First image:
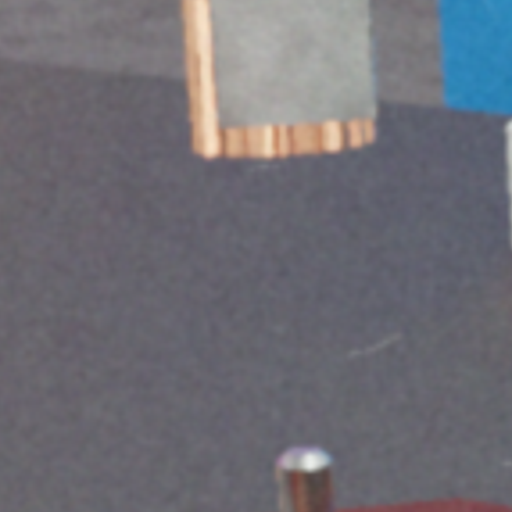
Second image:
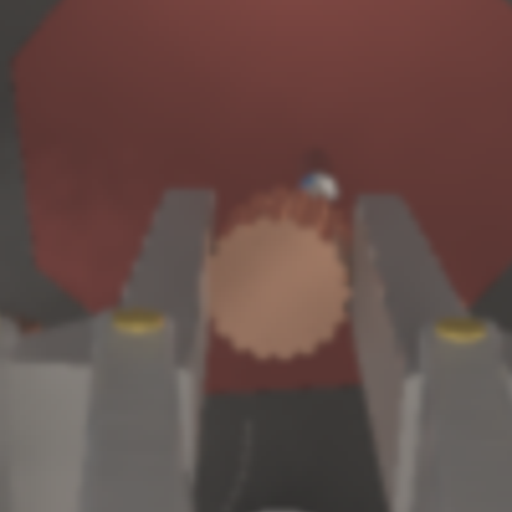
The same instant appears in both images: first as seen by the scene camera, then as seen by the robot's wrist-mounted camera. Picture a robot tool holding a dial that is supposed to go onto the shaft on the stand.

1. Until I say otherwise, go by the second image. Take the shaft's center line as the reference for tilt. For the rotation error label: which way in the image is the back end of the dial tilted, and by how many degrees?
Left, 6°

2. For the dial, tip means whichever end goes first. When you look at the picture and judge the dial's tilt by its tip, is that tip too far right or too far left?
The tip is too far right.

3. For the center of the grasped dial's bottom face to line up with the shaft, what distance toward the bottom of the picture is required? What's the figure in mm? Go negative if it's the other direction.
0.1
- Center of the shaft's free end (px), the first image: (303, 451)
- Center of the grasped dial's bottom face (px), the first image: (283, 144)
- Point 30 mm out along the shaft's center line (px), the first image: (284, 166)
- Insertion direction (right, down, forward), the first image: [0.05, 0.96, 0.27]
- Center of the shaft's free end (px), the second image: (316, 194)
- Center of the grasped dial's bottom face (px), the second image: (289, 252)
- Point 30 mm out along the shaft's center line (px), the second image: (319, 250)
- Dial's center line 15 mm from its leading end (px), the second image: (275, 287)
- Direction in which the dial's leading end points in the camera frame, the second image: [0.14, -0.25, 0.96]
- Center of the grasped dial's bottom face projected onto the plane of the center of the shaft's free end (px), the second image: (290, 193)
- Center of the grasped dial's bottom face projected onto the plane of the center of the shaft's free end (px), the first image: (304, 441)
